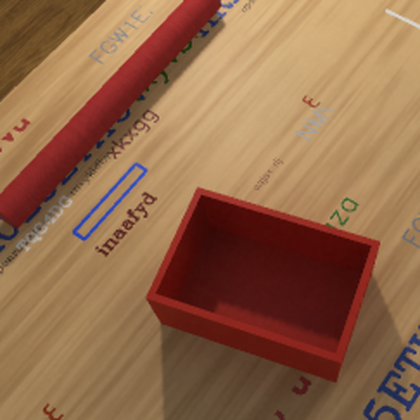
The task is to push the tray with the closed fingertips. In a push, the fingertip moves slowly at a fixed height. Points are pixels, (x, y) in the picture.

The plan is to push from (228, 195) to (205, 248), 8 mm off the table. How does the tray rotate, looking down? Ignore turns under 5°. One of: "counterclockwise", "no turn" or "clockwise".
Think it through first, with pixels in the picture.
In the picture, it goes mostly down.
The center of mass is at (266, 287). Projected to the push's height, it's at (267, 292).
The push's line passes left of the center of mass.
Pushing down, left of the center of mass, turns it counterclockwise.
Answer: counterclockwise
